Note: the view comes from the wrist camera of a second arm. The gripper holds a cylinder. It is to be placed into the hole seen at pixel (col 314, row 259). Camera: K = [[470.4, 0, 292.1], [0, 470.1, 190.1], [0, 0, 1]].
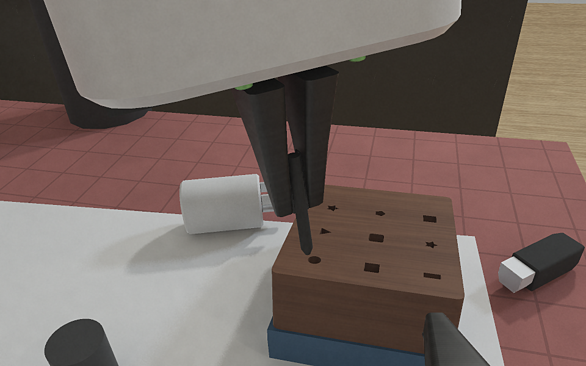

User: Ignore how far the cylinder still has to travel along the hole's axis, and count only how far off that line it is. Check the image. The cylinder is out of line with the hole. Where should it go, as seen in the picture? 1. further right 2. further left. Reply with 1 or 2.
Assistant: 1
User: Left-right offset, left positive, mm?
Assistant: 3 mm
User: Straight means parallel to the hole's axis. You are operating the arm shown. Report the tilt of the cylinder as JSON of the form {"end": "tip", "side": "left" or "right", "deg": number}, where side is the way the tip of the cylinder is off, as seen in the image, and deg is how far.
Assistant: {"end": "tip", "side": "right", "deg": 8}
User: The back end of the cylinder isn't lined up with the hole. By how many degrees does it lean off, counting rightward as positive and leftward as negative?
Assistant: -8°
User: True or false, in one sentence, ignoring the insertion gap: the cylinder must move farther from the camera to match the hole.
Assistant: True, it must move farther from the camera.
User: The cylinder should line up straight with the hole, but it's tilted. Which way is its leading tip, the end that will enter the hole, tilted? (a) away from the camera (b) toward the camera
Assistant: a
